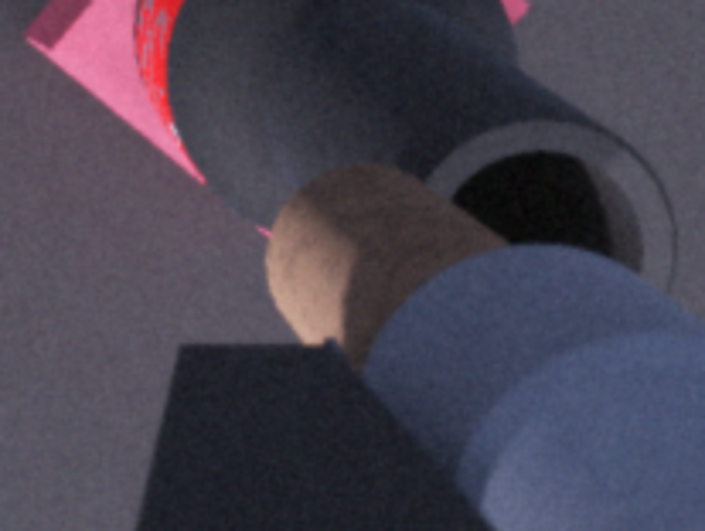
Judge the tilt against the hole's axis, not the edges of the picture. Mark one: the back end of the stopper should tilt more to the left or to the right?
left
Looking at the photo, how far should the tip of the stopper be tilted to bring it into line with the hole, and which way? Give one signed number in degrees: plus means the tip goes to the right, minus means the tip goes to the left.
3.2°
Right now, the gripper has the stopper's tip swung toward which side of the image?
Left
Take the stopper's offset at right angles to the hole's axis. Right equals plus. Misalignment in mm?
-10.4 mm
